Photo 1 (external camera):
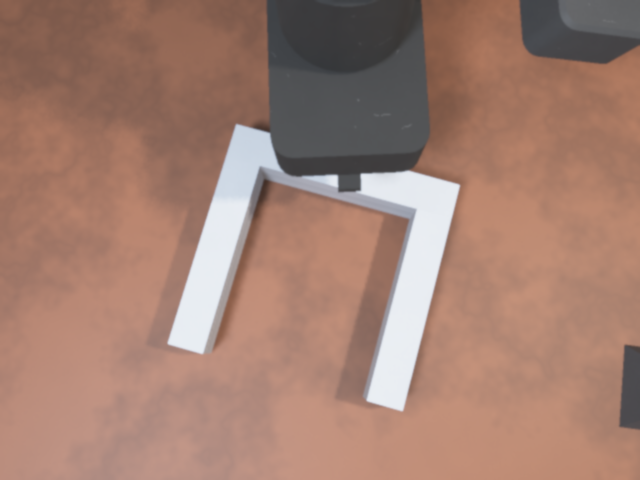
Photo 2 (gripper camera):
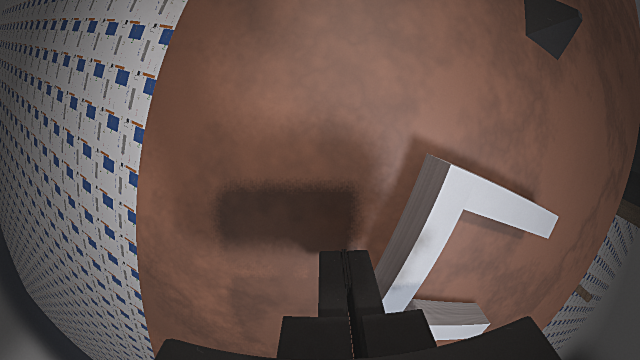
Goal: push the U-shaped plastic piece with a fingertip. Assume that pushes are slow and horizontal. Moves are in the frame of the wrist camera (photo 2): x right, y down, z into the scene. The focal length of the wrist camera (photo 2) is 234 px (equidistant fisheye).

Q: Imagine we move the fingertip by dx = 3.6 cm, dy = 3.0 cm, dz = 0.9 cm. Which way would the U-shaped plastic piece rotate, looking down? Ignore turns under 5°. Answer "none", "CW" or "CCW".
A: CCW

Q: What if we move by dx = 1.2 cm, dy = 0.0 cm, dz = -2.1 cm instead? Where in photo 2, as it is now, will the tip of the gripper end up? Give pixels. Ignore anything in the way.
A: (374, 280)
